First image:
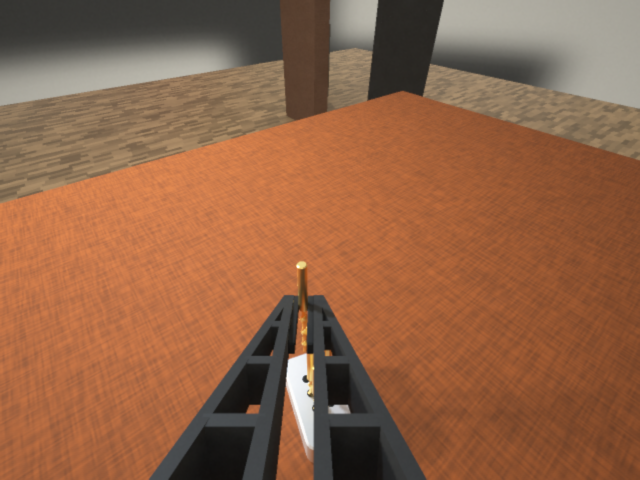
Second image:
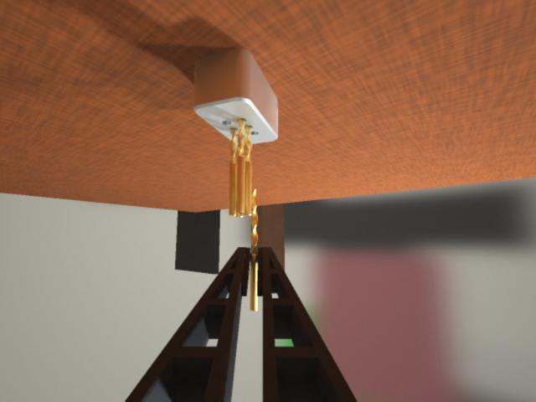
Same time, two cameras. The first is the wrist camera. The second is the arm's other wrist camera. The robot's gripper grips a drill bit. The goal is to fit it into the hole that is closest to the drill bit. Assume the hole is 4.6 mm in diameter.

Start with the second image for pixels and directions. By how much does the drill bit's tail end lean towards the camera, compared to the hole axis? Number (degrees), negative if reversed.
0
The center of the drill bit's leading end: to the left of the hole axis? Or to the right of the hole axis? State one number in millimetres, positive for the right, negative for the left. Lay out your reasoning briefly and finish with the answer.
Leading end at (254, 189), hole at (254, 133)
Gap along the axis ≈ 30.5 mm
Pushed straight in, it lands at (254, 133)
Its miss has a component of 0.4 px to the right
Scale that way ≈ 1.87 px/mm
Offset = 0.4 / 1.87 = 0.2 mm
Answer: 0.2
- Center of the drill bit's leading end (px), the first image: (304, 349)
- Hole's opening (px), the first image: (306, 378)
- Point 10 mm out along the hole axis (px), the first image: (306, 370)
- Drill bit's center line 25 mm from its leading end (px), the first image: (303, 319)
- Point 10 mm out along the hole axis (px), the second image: (254, 151)
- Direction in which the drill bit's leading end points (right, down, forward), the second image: [0.00, -0.99, 0.15]
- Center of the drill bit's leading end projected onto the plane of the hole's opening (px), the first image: (306, 377)
